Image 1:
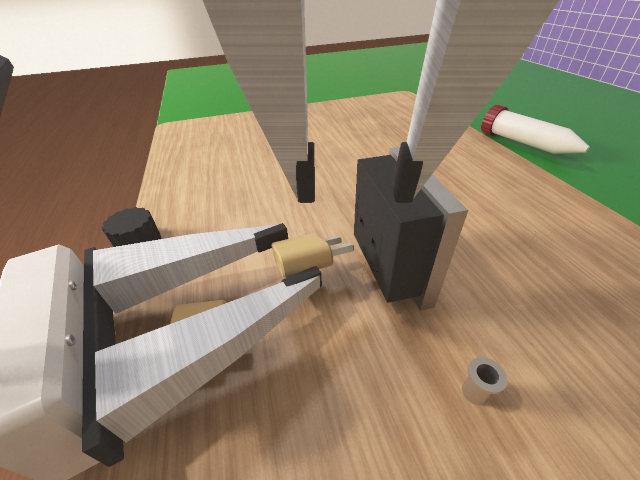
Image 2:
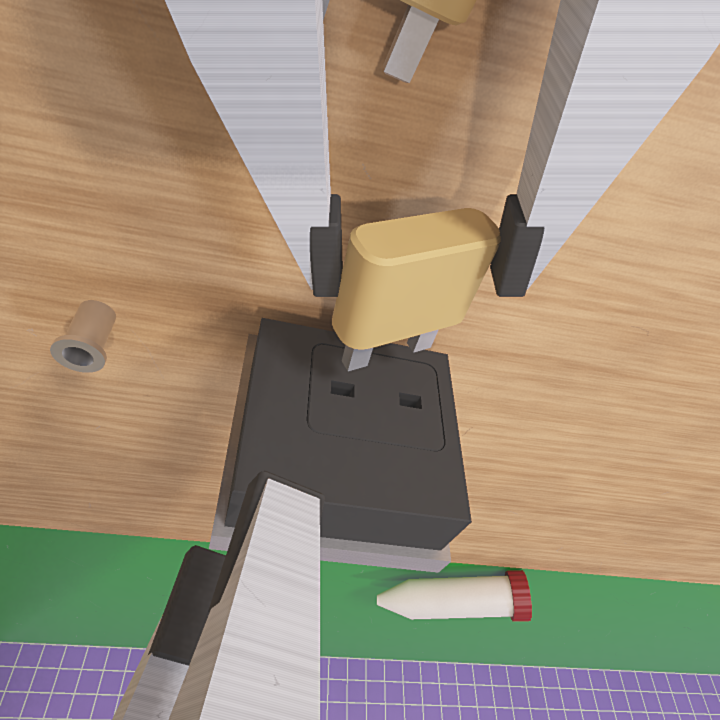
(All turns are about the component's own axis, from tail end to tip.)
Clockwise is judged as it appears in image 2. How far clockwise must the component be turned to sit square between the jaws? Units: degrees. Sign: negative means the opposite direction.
27
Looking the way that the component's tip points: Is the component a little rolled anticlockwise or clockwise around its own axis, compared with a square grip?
Anticlockwise
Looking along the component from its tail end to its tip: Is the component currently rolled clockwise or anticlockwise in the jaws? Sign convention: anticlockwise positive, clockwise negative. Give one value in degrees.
27
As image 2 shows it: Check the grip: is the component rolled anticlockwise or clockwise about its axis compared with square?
Anticlockwise
